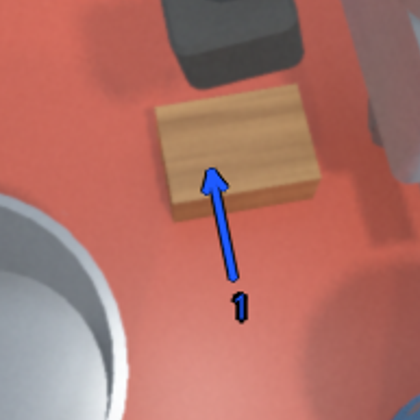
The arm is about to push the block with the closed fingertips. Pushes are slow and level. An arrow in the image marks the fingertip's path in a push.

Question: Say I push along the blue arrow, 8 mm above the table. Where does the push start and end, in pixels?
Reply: From (233, 277) to (211, 172)

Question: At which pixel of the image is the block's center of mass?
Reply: (234, 153)

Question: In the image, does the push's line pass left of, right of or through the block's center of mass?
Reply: Left of it

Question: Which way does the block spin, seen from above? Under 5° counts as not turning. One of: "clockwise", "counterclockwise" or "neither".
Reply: clockwise
